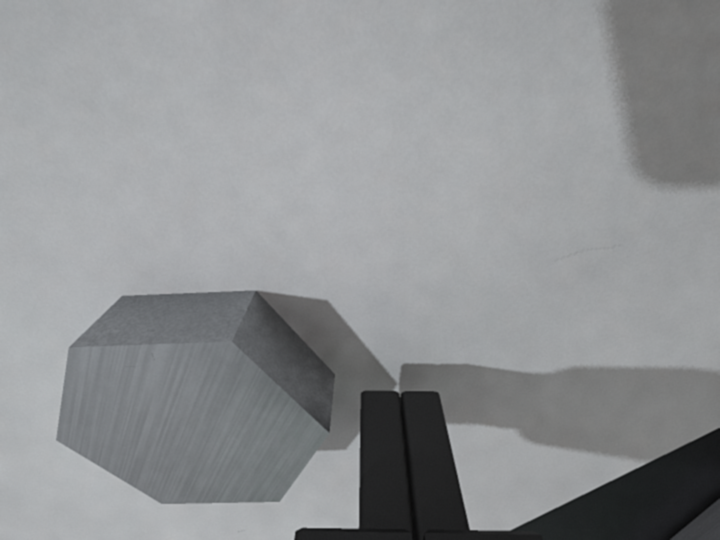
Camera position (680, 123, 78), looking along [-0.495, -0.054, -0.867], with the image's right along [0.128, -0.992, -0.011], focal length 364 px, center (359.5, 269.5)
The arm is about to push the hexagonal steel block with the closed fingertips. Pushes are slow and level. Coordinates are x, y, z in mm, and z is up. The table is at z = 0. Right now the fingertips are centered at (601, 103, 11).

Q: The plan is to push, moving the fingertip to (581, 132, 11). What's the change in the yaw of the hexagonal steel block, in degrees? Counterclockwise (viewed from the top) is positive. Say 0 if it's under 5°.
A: -18

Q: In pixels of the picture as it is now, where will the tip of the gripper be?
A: (291, 444)

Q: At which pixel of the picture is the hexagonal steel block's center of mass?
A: (205, 404)

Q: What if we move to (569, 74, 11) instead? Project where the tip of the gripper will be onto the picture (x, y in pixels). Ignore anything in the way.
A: (471, 485)

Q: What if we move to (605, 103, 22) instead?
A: (405, 433)

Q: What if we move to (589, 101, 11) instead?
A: (398, 436)
